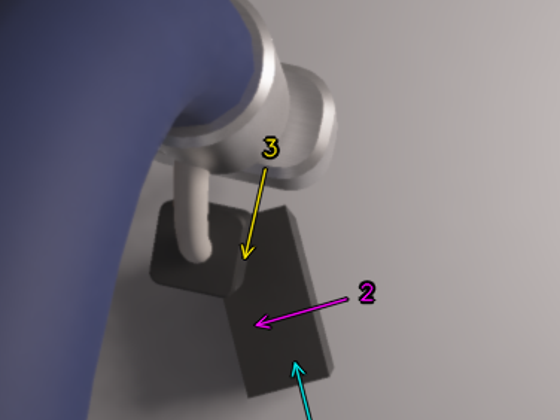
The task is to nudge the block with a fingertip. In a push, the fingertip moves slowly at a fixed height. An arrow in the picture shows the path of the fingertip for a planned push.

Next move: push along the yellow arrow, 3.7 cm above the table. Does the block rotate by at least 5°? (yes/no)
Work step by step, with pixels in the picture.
The push goes from (265, 168) to (245, 257).
In the picture, it goes mostly down.
The center of mass is at (273, 301).
The push's line passes left of the center of mass.
Pushing down, left of the center of mass, turns it counterclockwise.
Answer: yes
